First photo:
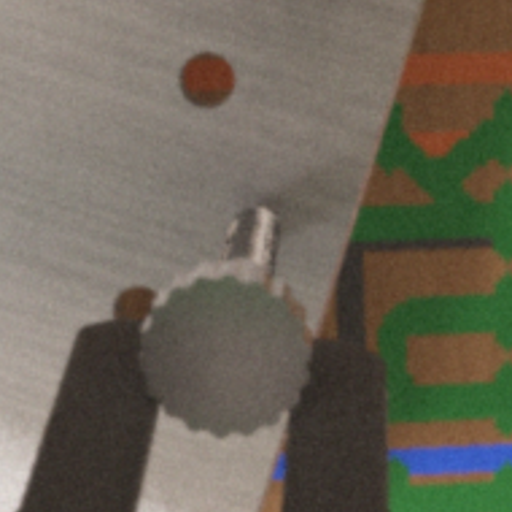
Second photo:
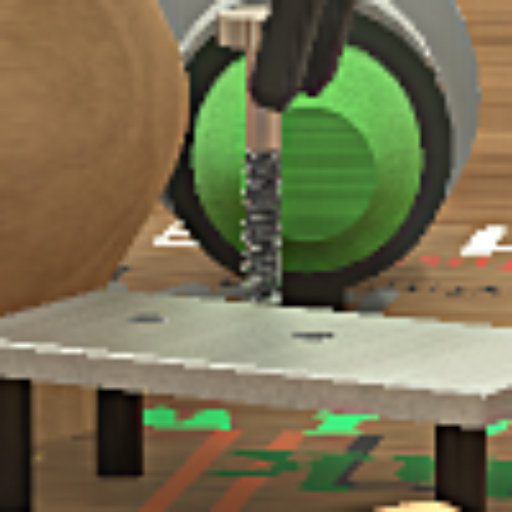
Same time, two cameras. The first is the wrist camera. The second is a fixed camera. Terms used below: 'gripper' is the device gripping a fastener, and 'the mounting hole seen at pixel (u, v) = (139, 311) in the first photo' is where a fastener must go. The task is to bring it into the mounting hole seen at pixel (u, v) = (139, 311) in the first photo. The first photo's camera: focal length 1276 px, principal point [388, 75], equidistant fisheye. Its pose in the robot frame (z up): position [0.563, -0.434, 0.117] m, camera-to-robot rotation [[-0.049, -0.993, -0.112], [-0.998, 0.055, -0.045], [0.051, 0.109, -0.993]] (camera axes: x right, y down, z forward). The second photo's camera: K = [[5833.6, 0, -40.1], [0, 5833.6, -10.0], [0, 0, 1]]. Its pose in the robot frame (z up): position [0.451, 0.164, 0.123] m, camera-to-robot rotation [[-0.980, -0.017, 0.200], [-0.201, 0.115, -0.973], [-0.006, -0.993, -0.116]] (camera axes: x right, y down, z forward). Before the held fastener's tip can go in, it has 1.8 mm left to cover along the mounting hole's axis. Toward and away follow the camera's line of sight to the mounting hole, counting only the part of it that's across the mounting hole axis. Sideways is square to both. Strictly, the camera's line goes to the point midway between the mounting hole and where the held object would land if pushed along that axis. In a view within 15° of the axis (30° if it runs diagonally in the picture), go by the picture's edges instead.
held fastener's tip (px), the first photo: [255, 230]
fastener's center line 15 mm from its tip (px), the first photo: [242, 283]
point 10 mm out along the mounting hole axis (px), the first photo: [121, 351]
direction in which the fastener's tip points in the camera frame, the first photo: [-0.04, -0.12, 0.99]
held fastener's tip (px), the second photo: [262, 299]
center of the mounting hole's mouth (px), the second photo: [313, 335]
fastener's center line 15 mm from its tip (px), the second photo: [263, 156]
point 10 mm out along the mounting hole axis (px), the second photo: [313, 238]
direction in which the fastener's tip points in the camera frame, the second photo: [0.00, 0.99, 0.12]
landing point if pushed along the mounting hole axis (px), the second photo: [262, 317]
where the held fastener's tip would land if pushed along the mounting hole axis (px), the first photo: [256, 225]

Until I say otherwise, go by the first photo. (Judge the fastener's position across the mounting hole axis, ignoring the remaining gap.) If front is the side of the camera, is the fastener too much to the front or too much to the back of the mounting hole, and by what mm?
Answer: Too much to the front, 10 mm.

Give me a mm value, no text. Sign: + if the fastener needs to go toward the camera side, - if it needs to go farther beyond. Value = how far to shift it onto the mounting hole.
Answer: -10

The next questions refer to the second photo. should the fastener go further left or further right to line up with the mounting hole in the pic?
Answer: further right
